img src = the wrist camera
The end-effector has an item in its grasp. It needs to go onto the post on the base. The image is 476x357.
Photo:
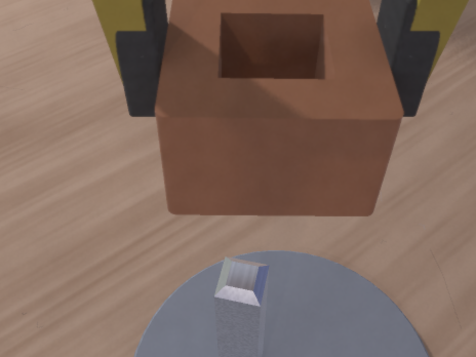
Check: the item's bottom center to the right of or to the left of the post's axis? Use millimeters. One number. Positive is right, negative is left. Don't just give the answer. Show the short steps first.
Bottom at (267, 142), post at (242, 275)
Gap along the axis ≈ 36.7 mm
Pushed straight on, it lands at (261, 256)
Its miss has a component of 18.3 px right
Scale that way ≈ 4.67 px/mm
Offset = 18.3 / 4.67 = 3.9 mm
=> 3.9
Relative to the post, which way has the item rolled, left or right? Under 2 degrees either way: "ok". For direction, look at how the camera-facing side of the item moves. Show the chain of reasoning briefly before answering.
Across its bottom, its midline runs from (175, 141) to (359, 143)
Matched to the post, that would run from (179, 127) to (360, 158)
So it's rolled about 13° right
=> Right
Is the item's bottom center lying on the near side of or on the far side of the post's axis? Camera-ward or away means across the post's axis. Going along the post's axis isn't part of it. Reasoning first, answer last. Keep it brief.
Bottom at (267, 142), post at (242, 275)
Gap along the axis ≈ 36.7 mm
Pushed straight on, it lands at (261, 256)
Its miss has a component of 19.6 px to the far side
Scale that way ≈ 4.14 px/mm
Offset = 19.6 / 4.14 = 4.7 mm
=> Far side
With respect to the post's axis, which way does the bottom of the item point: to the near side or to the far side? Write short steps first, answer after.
Bottom at (267, 142)
20 mm back along its center line: (274, 44)
If it were straight, that would be at (272, 46)
The difference has a component of 2.7 px to the far side
At about 4.33 px/mm, that's 2.7 / 4.33 = 0.6 mm
Its rear end leans asin(0.6 / 20) = 2° that way, so its bottom points to the near side
=> Near side
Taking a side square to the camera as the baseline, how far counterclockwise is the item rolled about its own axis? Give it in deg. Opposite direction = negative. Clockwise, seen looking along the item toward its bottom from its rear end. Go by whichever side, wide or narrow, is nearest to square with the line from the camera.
5
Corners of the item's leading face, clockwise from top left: (181, 82), (346, 84), (375, 217), (166, 216)
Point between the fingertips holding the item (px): (271, 91)
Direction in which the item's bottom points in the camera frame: [-0.02, 0.70, 0.71]
